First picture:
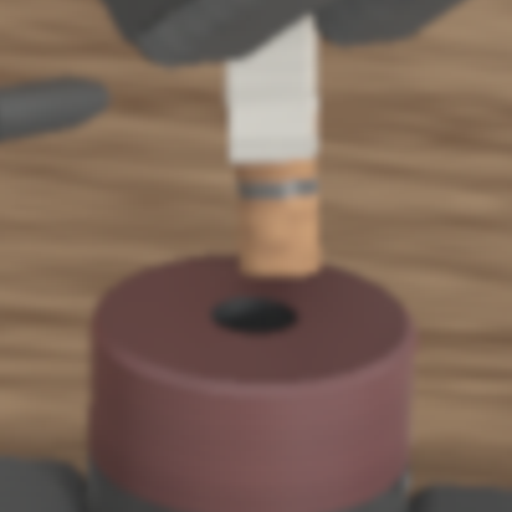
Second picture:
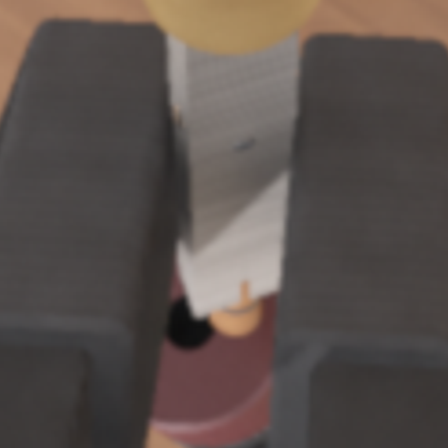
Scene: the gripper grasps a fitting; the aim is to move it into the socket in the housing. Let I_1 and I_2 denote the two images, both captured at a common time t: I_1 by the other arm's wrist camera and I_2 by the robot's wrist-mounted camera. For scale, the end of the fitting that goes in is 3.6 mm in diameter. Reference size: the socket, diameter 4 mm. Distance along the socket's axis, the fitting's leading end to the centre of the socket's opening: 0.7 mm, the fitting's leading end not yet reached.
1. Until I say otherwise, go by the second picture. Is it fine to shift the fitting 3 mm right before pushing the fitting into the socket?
No. That move goes the wrong way. Tilt the fitting's rear end 14.6° left and 11.8° down in the image, pivoting on its tip. Shift the fitting 3 mm left. Then slide it straight in.
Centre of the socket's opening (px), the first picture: (254, 315)
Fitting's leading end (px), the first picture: (279, 270)
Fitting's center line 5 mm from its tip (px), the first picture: (275, 159)
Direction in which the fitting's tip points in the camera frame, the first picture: [0.04, 1.00, -0.04]
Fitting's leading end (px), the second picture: (236, 310)
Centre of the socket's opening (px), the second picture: (190, 321)
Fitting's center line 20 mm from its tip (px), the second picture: (234, 174)
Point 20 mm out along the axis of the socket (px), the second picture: (99, 253)
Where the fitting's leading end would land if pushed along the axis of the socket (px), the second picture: (239, 312)
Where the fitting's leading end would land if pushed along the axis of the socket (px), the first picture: (279, 285)
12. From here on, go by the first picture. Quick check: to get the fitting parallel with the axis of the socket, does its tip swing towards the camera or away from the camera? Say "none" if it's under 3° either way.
Away
